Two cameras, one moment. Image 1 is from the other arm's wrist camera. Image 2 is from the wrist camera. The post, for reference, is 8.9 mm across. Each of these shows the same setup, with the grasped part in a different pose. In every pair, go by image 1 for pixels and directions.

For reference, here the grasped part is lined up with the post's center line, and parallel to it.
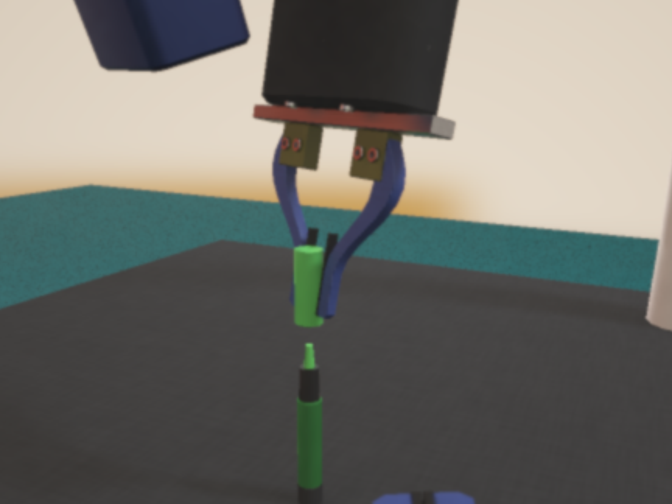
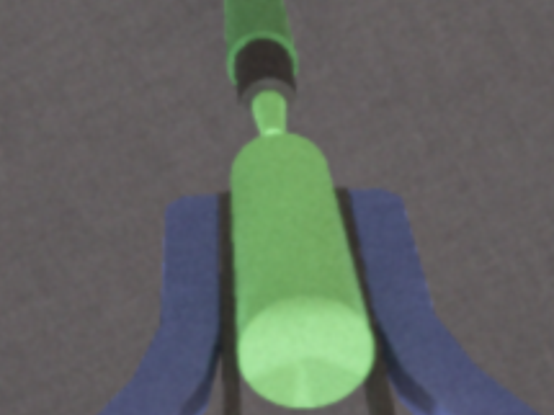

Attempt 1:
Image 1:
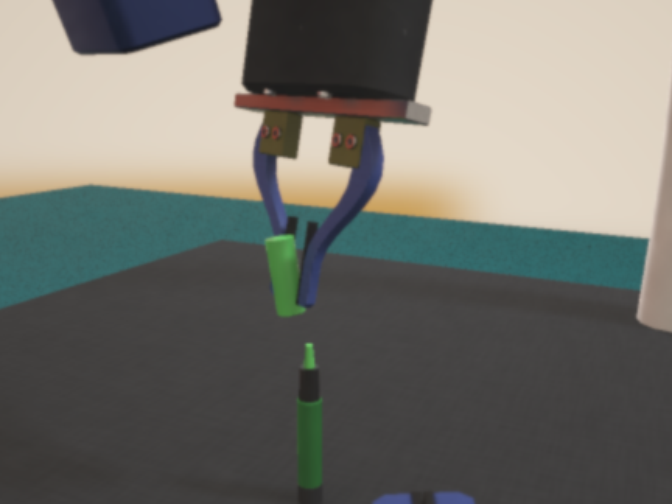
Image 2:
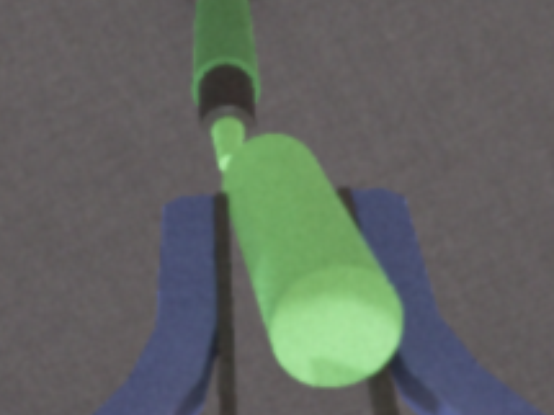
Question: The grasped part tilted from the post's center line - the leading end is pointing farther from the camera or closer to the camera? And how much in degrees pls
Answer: closer, 3°
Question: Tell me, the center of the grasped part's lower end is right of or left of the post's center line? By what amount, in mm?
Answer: left, 6.9 mm
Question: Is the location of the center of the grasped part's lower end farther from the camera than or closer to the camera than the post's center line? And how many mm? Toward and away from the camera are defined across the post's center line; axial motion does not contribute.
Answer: farther, 0.8 mm
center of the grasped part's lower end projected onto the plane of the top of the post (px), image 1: [292, 344]
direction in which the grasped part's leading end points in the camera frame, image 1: [0.12, 0.94, 0.32]

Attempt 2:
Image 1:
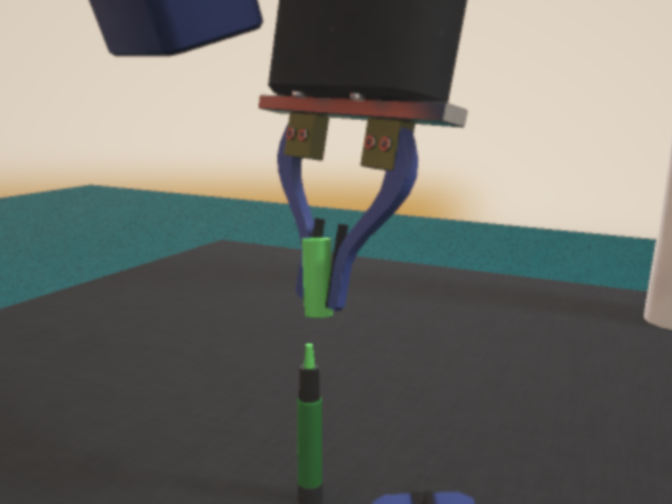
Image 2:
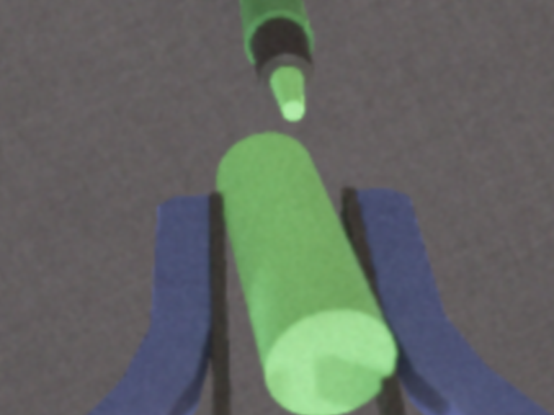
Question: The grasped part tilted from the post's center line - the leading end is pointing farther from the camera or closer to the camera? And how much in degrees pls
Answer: closer, 8°
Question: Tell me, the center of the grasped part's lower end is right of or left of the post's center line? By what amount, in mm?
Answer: right, 4.0 mm
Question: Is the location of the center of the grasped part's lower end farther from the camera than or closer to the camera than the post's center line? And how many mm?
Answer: closer, 2.6 mm
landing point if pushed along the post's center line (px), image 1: [319, 347]
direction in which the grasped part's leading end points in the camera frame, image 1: [0.01, 0.97, 0.23]

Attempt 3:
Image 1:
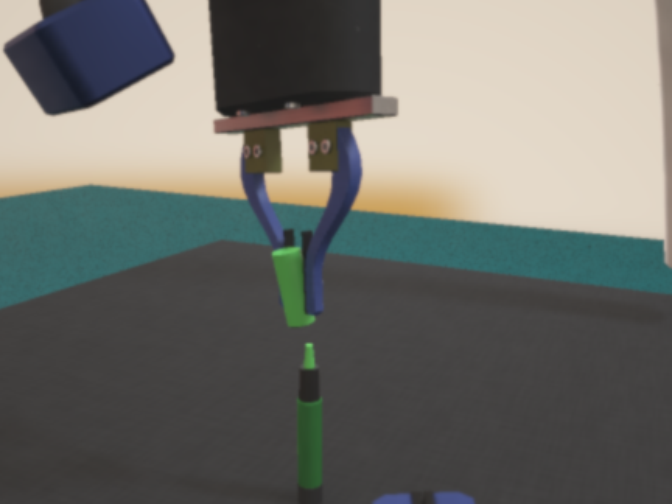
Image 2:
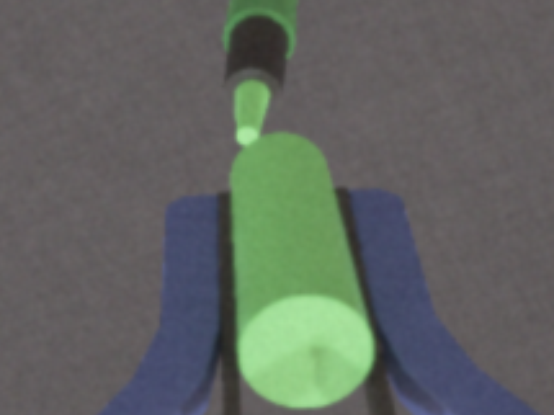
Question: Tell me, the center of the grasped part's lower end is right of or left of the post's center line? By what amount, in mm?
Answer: left, 3.0 mm
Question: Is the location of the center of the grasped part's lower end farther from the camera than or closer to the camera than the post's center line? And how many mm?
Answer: farther, 3.1 mm
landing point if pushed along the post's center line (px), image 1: [301, 342]
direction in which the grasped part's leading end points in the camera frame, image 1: [0.16, 0.92, 0.36]

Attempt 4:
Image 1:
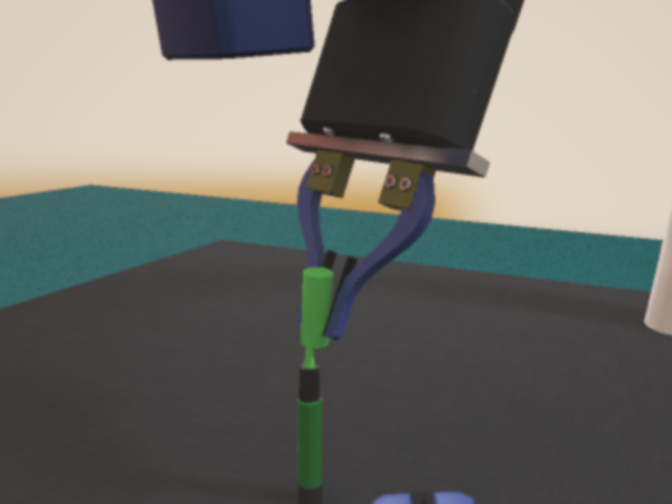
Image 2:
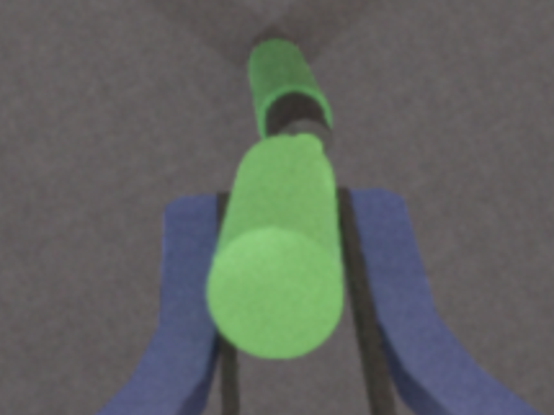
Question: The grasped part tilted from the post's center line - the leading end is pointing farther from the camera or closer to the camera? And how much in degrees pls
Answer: farther, 5°
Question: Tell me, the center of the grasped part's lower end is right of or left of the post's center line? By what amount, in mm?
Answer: right, 2.2 mm
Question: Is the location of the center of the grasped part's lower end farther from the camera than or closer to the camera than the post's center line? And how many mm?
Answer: closer, 2.6 mm
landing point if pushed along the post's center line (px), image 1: [314, 347]
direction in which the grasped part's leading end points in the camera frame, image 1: [-0.09, 0.90, 0.44]

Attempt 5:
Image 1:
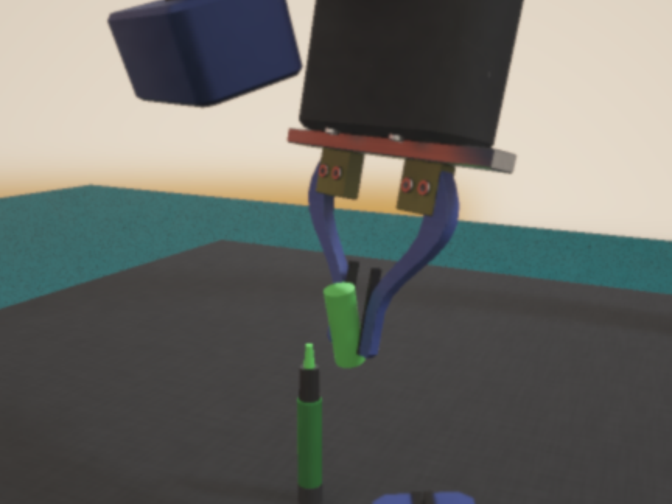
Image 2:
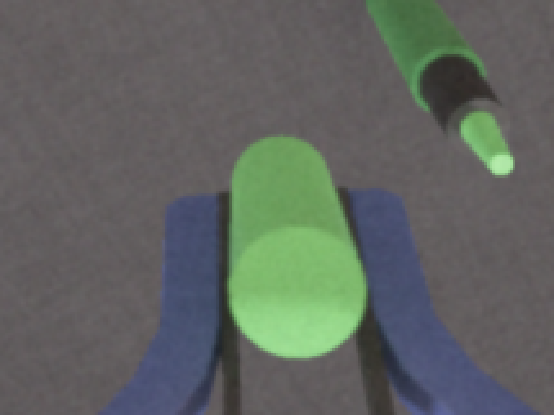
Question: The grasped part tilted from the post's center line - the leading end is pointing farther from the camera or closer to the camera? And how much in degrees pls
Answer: farther, 9°
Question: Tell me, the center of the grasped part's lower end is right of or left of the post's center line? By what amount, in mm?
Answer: right, 16.2 mm
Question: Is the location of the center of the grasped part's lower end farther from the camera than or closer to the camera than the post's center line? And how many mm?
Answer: closer, 20.3 mm
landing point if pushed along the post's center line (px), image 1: [350, 363]
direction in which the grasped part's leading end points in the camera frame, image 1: [0.12, 0.86, 0.49]
